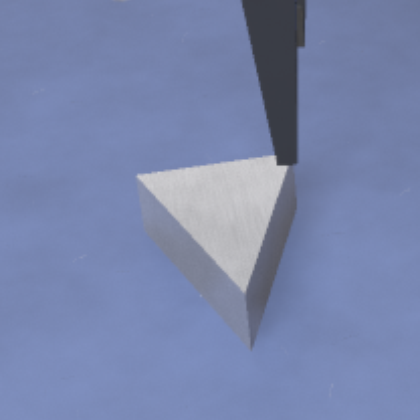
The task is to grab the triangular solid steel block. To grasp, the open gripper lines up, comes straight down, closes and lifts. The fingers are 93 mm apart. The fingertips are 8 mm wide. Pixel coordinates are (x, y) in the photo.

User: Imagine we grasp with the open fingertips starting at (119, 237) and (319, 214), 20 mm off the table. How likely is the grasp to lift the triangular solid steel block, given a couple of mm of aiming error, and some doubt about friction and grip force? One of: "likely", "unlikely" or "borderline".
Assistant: borderline
